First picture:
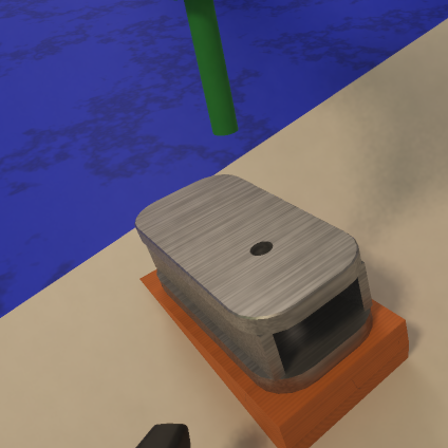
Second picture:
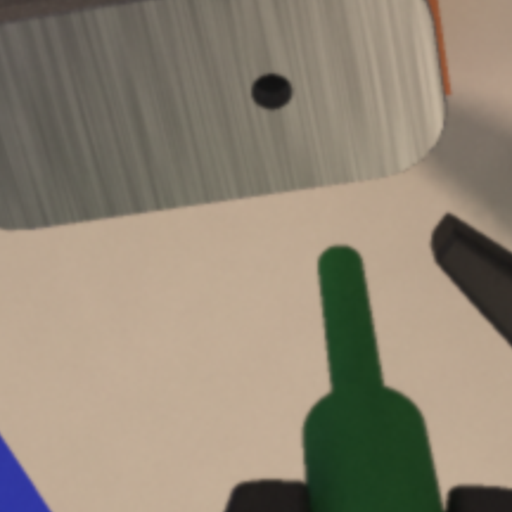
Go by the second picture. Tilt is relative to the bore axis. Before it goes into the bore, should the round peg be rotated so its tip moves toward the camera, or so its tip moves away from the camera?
It should be rotated so its tip moves toward the camera.
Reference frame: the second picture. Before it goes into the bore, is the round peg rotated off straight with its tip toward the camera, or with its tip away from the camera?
It's rotated with its tip away from the camera.
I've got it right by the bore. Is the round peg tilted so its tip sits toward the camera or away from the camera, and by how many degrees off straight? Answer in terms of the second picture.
Tip away from the camera, 5°
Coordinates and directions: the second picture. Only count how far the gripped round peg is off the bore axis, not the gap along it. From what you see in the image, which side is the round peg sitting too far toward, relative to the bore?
The right
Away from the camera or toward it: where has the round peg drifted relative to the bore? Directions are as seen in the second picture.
Away from it
